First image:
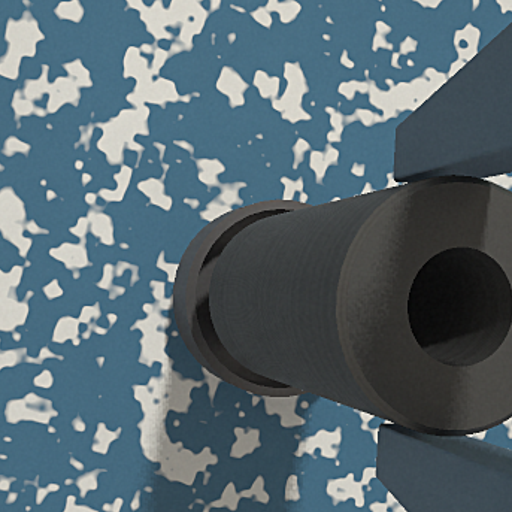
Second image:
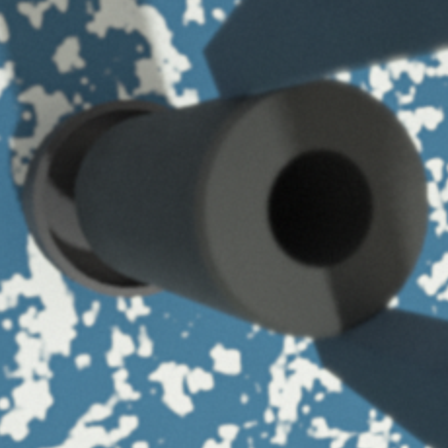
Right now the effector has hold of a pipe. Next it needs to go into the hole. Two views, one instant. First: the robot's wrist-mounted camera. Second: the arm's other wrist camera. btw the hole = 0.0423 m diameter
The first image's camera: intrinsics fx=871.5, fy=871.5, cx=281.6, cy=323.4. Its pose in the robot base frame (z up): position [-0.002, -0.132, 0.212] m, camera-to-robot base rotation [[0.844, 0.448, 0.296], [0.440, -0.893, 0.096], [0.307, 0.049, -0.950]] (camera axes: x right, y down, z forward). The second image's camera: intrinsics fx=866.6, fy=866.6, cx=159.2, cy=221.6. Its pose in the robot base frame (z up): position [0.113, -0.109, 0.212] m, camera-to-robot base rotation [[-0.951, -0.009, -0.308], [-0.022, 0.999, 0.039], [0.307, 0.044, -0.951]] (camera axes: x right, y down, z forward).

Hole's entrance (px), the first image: x=283, y=298
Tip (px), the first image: x=289, y=297
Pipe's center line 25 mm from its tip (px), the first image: x=330, y=299
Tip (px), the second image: x=155, y=197
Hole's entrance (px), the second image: x=132, y=199
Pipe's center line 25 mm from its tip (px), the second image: x=194, y=200
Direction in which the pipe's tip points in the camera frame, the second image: [-0.31, -0.05, 0.95]
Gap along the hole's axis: 11.4 mm
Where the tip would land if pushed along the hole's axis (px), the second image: x=141, y=197
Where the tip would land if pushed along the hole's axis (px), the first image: x=274, y=296

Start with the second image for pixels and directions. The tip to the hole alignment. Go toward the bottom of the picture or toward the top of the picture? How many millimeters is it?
Down, 0.6 mm

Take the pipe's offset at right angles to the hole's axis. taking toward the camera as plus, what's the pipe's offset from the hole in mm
-2.1 mm

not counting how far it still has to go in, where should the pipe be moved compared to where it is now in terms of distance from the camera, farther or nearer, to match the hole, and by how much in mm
nearer, 2.1 mm

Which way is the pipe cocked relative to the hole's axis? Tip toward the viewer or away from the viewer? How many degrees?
0°

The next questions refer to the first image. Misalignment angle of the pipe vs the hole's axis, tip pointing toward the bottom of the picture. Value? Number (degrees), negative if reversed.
0
